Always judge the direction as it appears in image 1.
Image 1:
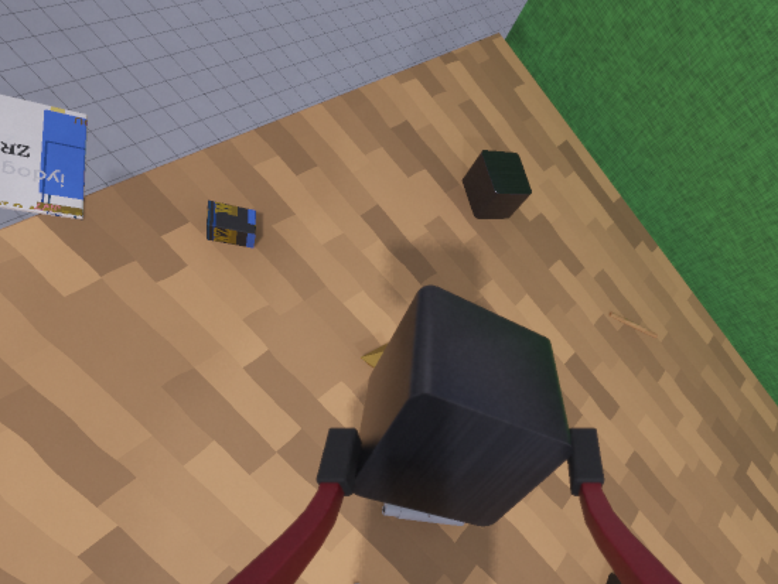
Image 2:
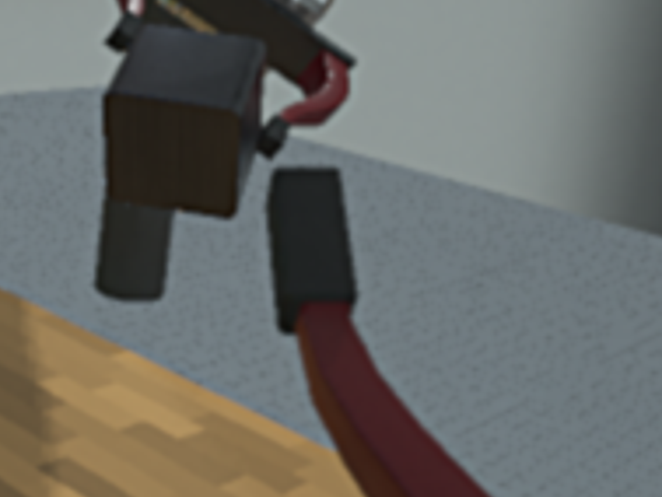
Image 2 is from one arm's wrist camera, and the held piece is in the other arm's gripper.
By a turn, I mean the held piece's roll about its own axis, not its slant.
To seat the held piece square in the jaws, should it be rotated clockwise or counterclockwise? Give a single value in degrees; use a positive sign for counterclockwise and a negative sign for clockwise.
31
